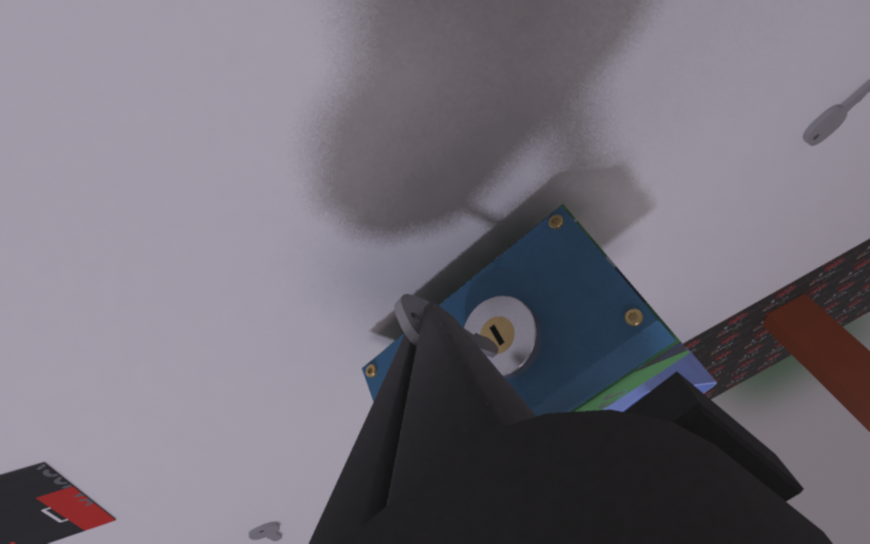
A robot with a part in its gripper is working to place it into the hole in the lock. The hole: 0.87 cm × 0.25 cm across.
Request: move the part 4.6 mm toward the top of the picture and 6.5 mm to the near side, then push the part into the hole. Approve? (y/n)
No. That move goes the wrong way. Swing the part's rear end 4° toward the top of the picture and 7° to the near side, pivoting on its tip. Roll it 2° clockwise, as seen from its rear end. Shift the part 4.6 mm toward the top of the picture and 6.5 mm to the far side. Then slide it straight in.
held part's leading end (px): (494, 348)
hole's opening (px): (496, 334)
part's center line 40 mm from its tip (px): (415, 321)
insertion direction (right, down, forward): [0.56, 0.33, 0.76]
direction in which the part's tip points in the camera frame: [0.67, 0.31, 0.68]
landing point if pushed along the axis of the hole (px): (505, 352)
